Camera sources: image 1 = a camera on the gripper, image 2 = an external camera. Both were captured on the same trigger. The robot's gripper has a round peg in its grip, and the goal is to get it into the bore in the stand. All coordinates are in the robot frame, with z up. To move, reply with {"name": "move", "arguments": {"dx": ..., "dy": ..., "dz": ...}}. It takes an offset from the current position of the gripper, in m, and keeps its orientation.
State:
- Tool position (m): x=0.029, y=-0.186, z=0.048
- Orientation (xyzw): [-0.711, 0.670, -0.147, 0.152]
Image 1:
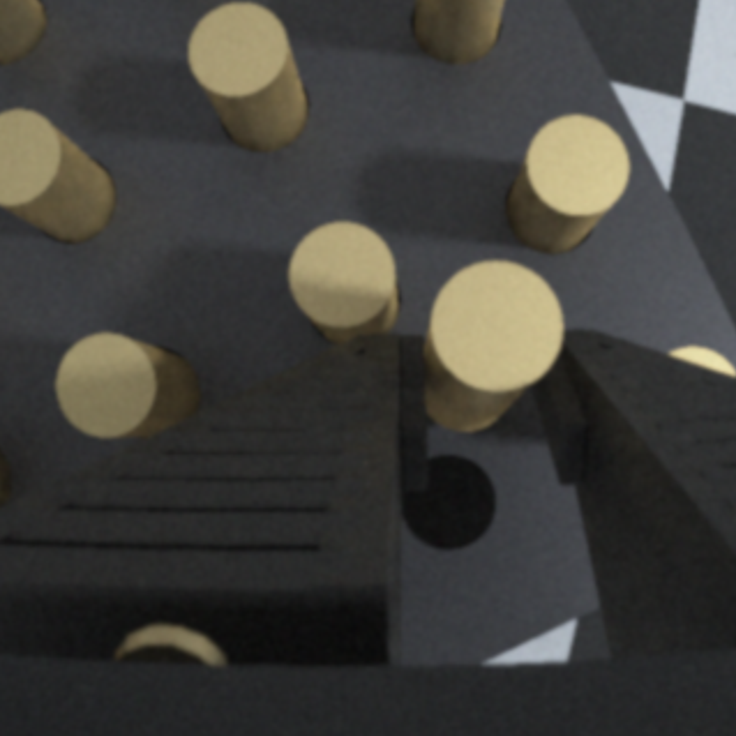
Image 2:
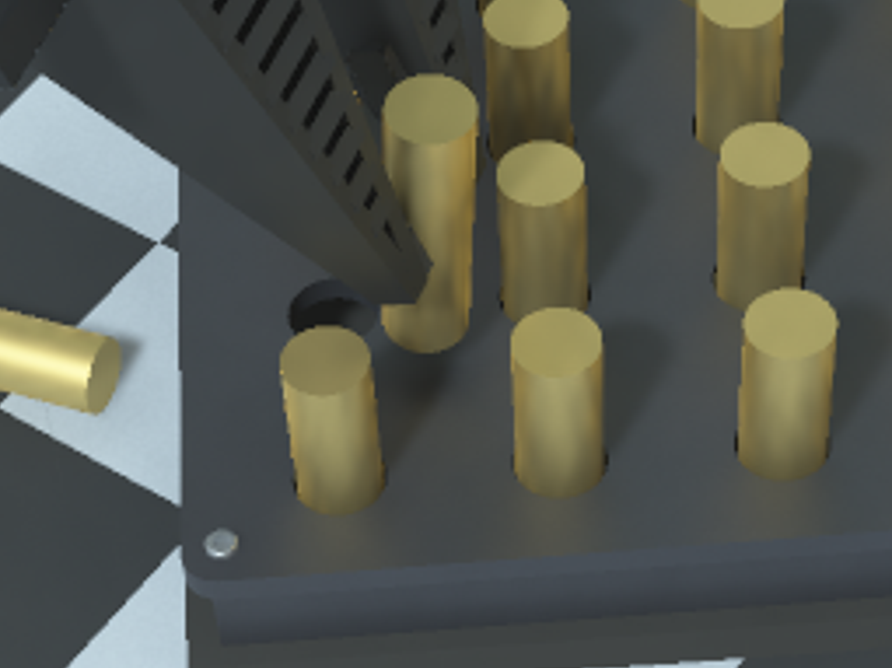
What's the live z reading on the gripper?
0.048 m
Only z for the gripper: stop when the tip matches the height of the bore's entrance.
{"name": "move", "arguments": {"dx": 0.000, "dy": 0.000, "dz": -0.006}}
